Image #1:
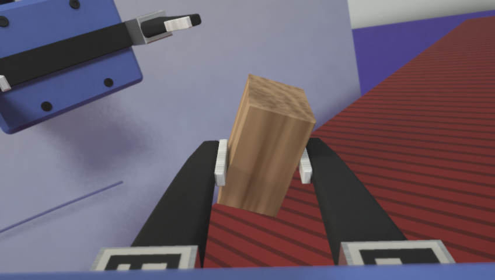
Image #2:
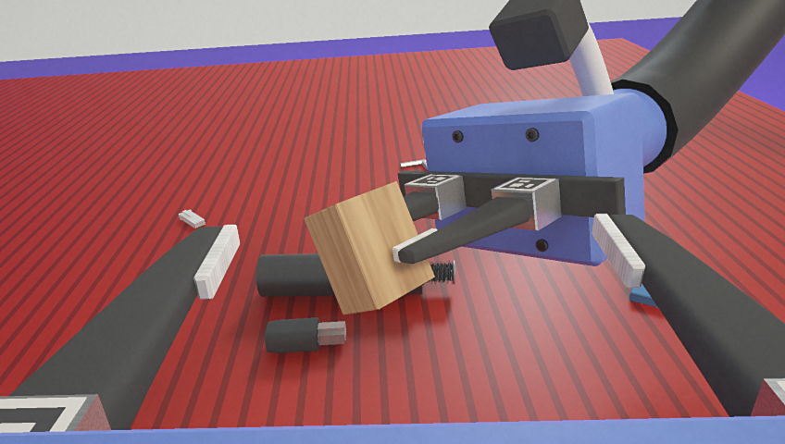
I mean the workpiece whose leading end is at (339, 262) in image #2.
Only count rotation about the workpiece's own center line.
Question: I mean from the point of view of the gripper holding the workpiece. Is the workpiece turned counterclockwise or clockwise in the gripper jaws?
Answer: clockwise
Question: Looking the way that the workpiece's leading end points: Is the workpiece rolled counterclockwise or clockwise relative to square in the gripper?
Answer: clockwise
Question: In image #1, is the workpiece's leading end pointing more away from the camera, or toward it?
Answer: away
